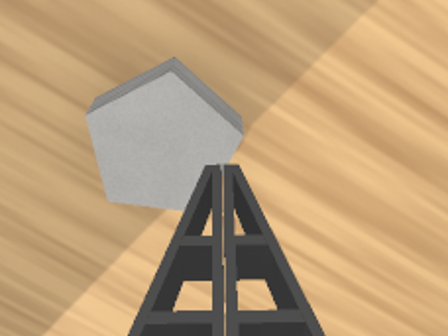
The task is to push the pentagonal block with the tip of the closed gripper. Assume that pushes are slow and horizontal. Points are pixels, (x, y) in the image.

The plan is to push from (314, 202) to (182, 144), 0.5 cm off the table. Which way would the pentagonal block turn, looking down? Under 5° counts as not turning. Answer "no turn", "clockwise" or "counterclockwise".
no turn
